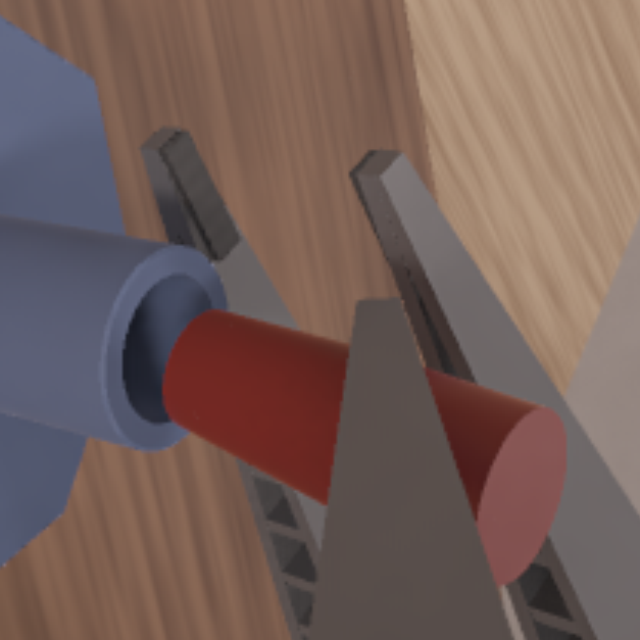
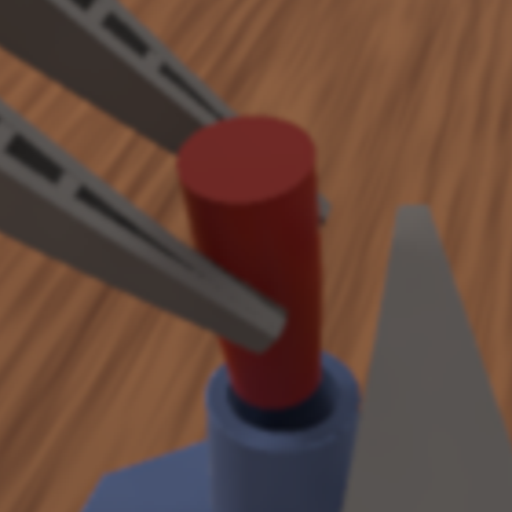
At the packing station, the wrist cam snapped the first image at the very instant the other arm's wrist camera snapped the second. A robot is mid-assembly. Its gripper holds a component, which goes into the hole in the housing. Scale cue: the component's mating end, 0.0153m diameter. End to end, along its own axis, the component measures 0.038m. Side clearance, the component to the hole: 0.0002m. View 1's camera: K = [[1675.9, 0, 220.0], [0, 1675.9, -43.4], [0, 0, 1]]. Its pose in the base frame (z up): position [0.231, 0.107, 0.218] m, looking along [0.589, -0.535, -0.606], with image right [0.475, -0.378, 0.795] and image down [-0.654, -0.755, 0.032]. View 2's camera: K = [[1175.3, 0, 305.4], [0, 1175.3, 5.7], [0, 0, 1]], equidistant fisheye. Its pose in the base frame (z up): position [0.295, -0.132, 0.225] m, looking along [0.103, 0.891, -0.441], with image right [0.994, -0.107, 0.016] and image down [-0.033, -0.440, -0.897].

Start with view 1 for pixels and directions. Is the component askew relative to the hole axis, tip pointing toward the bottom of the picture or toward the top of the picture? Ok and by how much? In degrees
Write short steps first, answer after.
Tip at [202, 368]
30 mm back along its center line: [449, 467]
If it were straight, that would be at [457, 426]
The difference has a component of 41.4 px toward the bottom of the picture
At about 11.15 px/mm, that's 41.4 / 11.15 = 3.7 mm
Its rear end leans asin(3.7 / 30) = 7° that way, so its tip points toward the top of the picture
=> Up, 7 deg
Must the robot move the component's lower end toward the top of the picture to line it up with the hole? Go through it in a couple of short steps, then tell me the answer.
Tip at [202, 368], hole at [170, 348]
Gap along the axis ≈ 4.6 mm
Pushed straight in, it lands at [168, 360]
Its miss has a component of 12.0 px toward the bottom of the picture
Scale that way ≈ 9.76 px/mm
Offset = 12.0 / 9.76 = 1.2 mm
=> Yes
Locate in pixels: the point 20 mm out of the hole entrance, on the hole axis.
[328, 383]
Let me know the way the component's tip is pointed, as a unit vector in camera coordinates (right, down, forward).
[-0.77, -0.15, 0.62]
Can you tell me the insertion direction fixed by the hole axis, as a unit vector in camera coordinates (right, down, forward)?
[-0.80, -0.03, 0.61]
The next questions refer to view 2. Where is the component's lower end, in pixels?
[276, 373]
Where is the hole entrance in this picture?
[283, 393]
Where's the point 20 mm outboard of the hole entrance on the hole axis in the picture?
[283, 283]
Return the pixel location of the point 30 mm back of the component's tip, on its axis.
[252, 207]
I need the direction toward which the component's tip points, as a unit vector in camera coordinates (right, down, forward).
[0.08, 0.86, 0.51]
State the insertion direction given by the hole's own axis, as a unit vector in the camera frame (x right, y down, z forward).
[-0.02, 0.90, 0.44]
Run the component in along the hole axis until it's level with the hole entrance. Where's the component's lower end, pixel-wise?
[276, 396]
